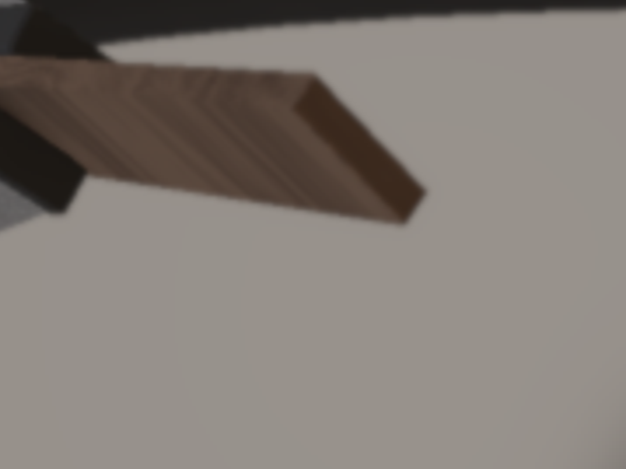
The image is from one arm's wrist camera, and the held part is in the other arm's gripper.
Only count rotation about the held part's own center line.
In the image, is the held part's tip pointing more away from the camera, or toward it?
toward
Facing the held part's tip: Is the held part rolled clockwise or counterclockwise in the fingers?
clockwise
